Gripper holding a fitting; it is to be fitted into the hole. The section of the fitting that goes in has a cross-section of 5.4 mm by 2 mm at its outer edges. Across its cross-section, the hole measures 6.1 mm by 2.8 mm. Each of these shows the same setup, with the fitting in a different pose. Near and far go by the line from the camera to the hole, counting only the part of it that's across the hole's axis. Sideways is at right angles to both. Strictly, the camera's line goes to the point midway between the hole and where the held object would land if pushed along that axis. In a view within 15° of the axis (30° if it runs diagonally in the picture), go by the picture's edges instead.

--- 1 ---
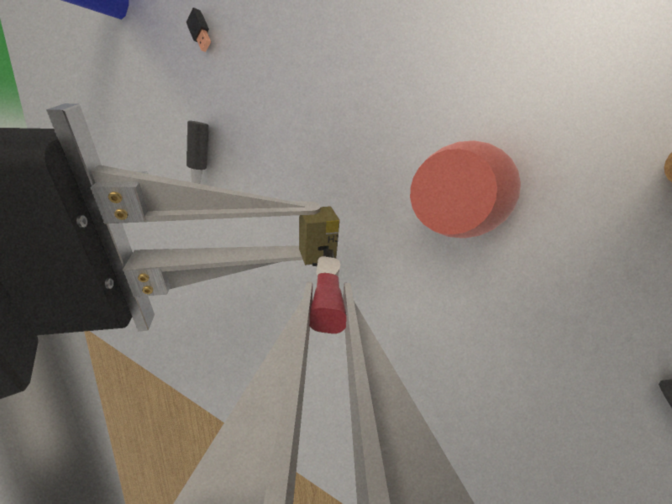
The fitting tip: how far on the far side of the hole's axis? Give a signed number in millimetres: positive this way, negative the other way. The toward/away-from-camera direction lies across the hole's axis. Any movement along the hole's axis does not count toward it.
+2.3

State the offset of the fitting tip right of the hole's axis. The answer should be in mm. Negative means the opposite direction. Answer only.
+1.8

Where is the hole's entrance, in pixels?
(323, 248)

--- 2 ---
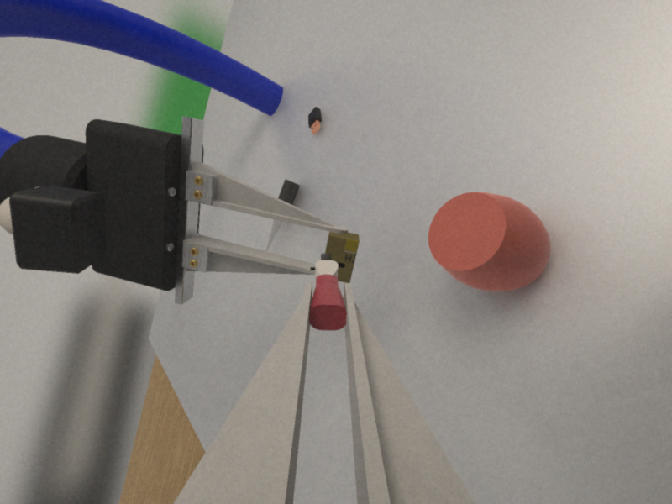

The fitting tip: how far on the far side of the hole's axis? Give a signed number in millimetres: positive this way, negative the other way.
-7.9

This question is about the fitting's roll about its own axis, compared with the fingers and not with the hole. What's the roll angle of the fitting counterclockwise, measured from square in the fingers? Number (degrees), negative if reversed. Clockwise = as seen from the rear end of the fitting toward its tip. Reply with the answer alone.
0

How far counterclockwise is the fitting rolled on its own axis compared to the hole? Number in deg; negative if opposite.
+9

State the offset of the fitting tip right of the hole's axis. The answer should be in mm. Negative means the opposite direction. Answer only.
-8.3

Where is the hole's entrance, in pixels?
(339, 264)

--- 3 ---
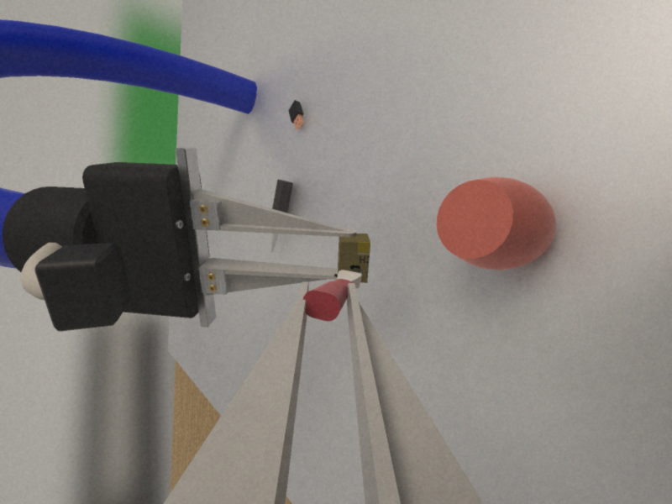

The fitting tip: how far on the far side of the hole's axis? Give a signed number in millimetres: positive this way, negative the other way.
-5.6

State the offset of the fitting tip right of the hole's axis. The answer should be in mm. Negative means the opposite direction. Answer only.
+1.4

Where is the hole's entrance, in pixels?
(355, 267)

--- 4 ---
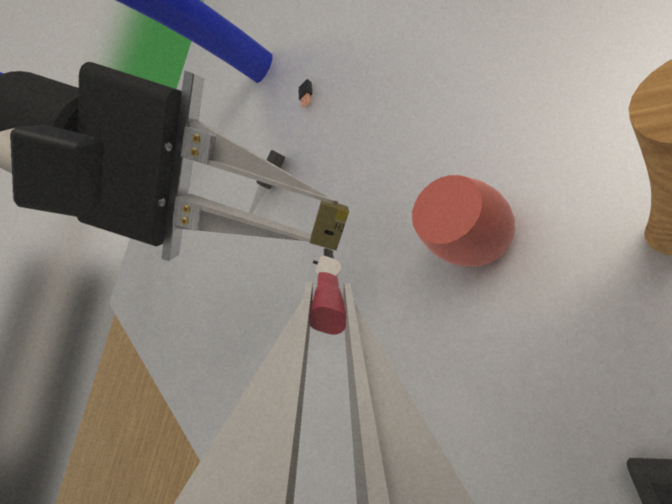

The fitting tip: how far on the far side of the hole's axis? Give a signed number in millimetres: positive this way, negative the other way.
+1.3

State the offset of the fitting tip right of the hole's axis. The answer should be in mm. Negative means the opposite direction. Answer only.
-0.3

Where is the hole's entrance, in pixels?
(329, 232)

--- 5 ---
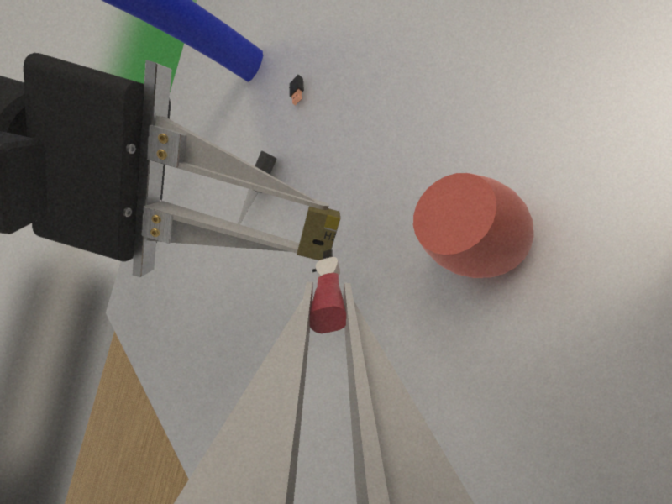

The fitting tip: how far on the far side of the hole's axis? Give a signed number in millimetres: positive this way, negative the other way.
+3.8

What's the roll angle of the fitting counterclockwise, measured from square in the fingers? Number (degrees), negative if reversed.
+16

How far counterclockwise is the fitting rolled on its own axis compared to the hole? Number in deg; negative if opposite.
+30

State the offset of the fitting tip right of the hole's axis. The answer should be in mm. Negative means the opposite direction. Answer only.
+5.3

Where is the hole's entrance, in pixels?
(318, 242)

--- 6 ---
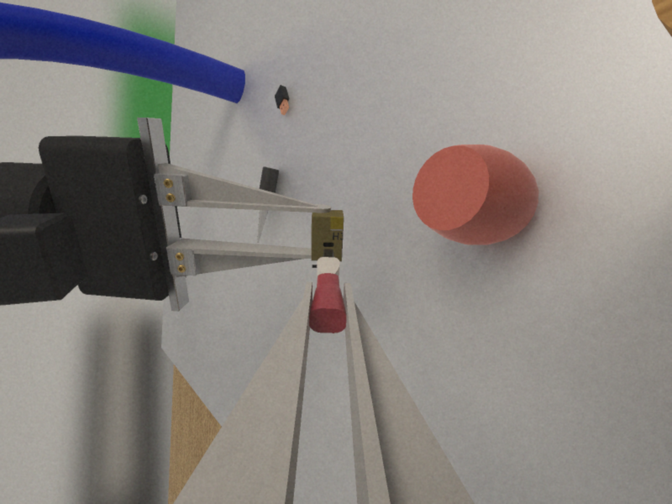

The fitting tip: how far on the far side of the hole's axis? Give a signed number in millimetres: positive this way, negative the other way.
0.0

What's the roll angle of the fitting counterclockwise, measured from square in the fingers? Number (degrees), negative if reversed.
0

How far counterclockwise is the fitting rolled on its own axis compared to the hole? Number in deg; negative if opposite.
0

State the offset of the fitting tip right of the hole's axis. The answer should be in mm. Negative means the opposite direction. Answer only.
0.0

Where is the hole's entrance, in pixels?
(328, 244)

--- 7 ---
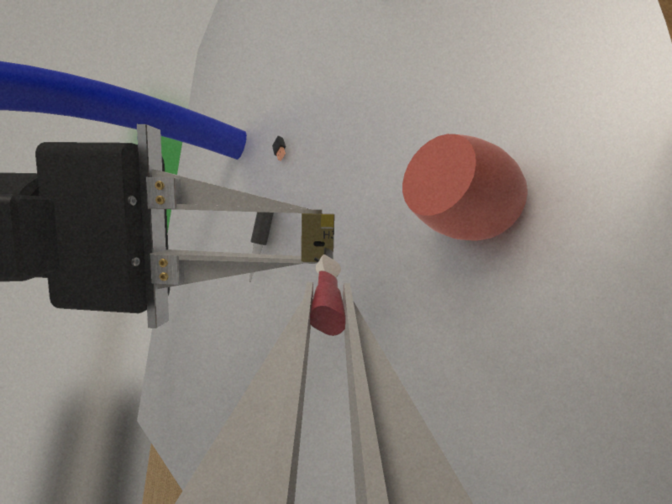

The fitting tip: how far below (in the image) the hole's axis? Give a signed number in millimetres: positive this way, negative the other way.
+3.2

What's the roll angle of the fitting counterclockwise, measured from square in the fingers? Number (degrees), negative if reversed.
-31

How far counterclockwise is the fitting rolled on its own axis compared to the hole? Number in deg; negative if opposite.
-31

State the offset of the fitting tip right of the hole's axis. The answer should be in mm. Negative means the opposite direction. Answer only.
+4.9

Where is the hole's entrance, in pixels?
(319, 243)
